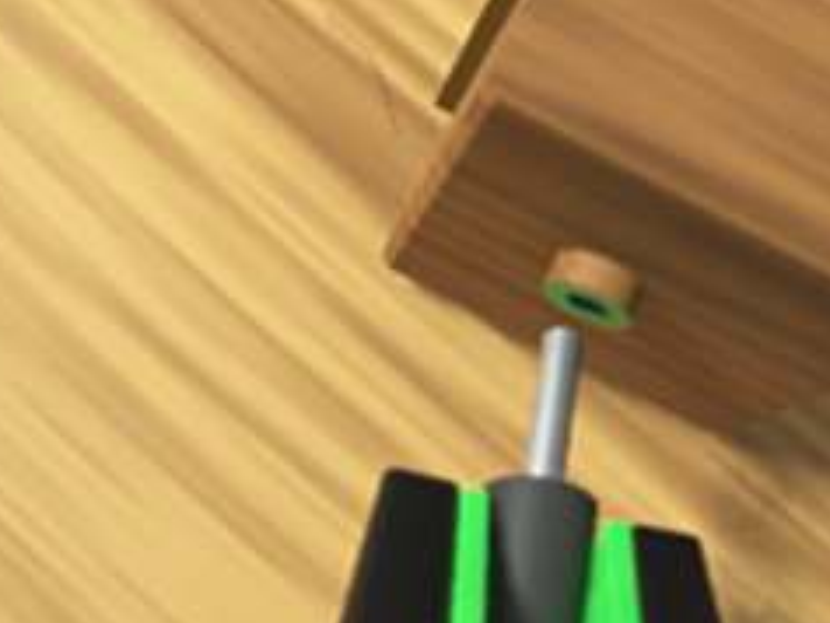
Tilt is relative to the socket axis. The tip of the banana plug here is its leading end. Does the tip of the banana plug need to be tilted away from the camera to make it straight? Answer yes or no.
no

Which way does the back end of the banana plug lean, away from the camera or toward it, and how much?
Toward the camera, 15.8 degrees.

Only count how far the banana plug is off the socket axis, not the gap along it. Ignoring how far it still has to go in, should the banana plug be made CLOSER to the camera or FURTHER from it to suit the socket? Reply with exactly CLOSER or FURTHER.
CLOSER

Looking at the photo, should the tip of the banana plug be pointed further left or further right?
It should be pointed further right.

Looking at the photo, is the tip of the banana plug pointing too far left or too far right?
It's pointing too far left.

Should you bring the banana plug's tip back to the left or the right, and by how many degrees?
The right, 14.1°

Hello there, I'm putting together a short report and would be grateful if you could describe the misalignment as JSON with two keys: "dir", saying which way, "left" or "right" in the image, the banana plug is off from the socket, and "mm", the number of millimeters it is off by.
{"dir": "left", "mm": 0.8}

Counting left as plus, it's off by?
0.8 mm
